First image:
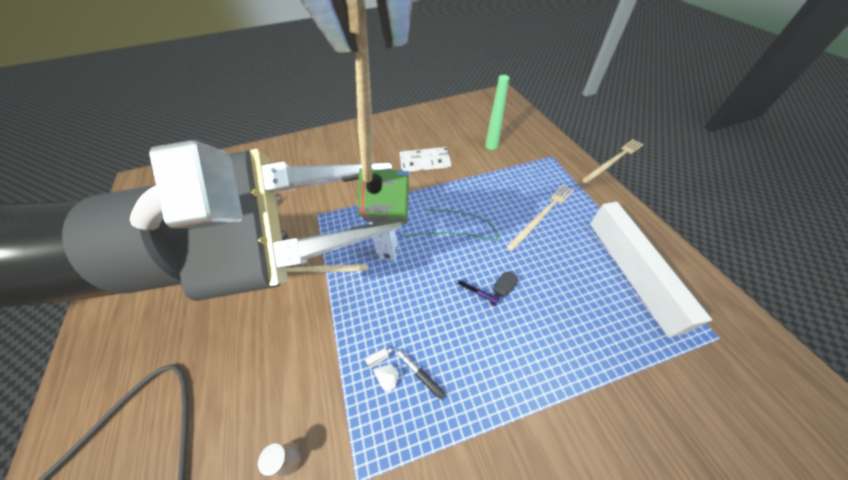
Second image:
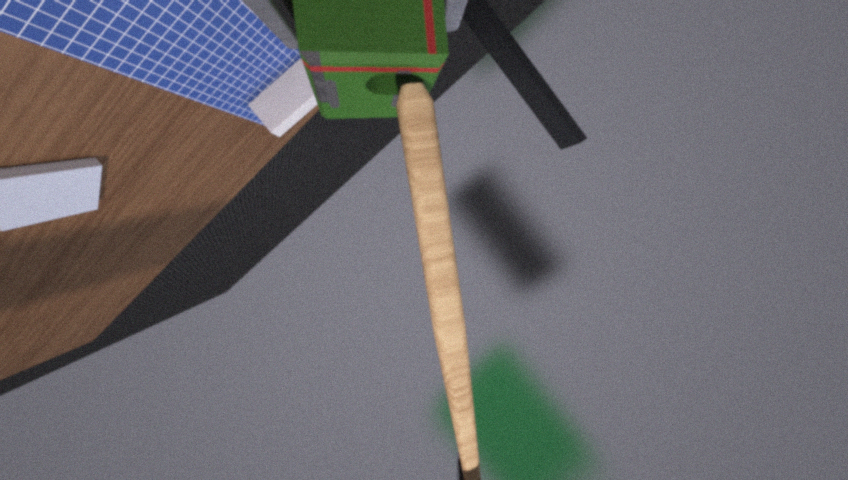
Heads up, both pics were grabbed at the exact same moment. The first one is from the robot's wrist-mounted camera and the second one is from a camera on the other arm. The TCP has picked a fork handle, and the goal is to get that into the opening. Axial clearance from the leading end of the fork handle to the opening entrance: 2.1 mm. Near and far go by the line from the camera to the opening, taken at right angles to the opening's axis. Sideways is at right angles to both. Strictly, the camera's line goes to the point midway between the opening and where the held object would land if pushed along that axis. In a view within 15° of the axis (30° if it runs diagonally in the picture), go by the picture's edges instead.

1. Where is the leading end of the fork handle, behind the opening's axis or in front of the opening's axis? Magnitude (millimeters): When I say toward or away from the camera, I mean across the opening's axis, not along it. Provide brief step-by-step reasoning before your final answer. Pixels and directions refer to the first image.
The first image: leading end at (367, 177), opening at (374, 183)
The second image: leading end at (412, 86), opening at (395, 84)
Let g be the gap along the axis, d the offset away from the first image's camera, and s the offset to the right in the first image
s ≈ -2.0 mm
In the first image it looks 5.2 mm out along the axis: 0.27 g + 0.96 d + 0.02 s = 5.2
In the second image it looks 0.5 mm out along the axis: 0.91 g - 0.14 d + 0.4 s = 0.5
Solving: g = 2.2 mm, d = 4.8 mm
=> behind, 4.8 mm

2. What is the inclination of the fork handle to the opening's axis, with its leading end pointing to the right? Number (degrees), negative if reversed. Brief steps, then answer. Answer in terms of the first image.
Leading end at (367, 177)
50 mm back along its center line: (366, 142)
If it were straight, that would be at (353, 149)
The difference has a component of 14.5 px to the right
At about 2.04 px/mm, that's 14.5 / 2.04 = 7.1 mm
Its tail end leans asin(7.1 / 50) = 8° that way, so its leading end points to the left
=> -8

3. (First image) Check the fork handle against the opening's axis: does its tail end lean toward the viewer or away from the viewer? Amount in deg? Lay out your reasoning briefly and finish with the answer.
Leading end at (367, 177)
50 mm back along its center line: (366, 142)
If it were straight, that would be at (353, 149)
The difference has a component of 2.4 px away from the viewer
At about 2.02 px/mm, that's 2.4 / 2.02 = 1.2 mm
Its tail end leans asin(1.2 / 50) = 1° that way, so its leading end points toward the viewer
=> away, 1°

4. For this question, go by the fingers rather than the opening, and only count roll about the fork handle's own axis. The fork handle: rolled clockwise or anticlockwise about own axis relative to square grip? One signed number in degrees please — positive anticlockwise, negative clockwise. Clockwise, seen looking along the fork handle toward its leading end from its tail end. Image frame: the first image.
-12
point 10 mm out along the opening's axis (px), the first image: (372, 179)
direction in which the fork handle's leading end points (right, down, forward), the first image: [-0.17, 0.13, 0.98]
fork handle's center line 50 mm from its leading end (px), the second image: (443, 287)
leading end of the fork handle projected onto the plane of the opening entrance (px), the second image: (411, 76)
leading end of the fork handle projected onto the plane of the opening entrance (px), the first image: (368, 178)

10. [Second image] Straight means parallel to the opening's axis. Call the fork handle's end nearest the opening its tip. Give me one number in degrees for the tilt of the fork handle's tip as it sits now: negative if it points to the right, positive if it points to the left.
+4°
